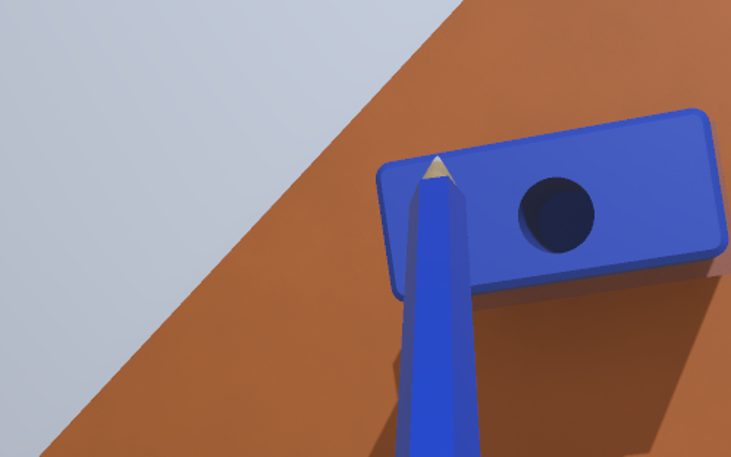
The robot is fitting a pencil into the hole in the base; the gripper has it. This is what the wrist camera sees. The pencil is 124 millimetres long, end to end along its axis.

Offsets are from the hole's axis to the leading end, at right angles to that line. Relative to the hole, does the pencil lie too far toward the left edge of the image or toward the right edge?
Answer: It lies too far toward the left edge.
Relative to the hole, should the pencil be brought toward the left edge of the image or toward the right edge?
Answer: It should be brought toward the right edge.
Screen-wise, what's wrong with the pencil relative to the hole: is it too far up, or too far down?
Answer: It's too far up on the screen.
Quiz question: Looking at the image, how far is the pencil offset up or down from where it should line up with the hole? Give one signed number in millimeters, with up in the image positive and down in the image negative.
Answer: +7.7 mm
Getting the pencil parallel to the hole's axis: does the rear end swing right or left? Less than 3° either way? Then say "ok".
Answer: Left
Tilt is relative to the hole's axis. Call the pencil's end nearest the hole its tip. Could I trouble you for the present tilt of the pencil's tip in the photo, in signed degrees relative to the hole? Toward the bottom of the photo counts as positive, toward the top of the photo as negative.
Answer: -27.8°
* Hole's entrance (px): (555, 215)
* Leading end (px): (437, 158)
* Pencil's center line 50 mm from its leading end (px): (437, 288)
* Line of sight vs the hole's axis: 6.9°
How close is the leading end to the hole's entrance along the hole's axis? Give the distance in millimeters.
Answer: Hard to tell when looking along the axis: probably 33 to 59 mm. A side view would settle it.
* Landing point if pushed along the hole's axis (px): (486, 182)
